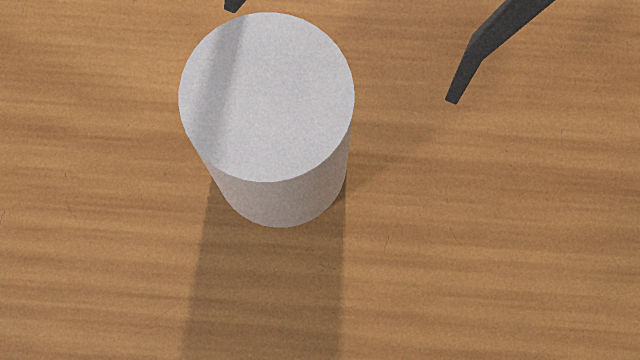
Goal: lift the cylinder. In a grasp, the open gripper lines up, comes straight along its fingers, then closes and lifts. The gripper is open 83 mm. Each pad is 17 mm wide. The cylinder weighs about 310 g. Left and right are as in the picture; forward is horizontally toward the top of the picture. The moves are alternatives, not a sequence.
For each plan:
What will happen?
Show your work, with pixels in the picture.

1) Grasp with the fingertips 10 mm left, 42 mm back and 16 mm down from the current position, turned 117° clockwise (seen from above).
Open fingertips: (232, 235) and (401, 98)
Their height above the table: 86 mm
Way in: clear.
The fingers overlap it by 17 mm from their tips.
They meet a corner or a slope.
That's too steep for friction to hold.
Answer: It slips out as the fingers close.

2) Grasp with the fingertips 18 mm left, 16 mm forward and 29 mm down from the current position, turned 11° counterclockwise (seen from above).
Open fingertips: (199, 12) and (399, 54)
Their height above the table: 72 mm
Way in: clear.
Between the pads: nothing. They close 2 mm to the side of it.
Answer: The fingers miss it, and close on air.
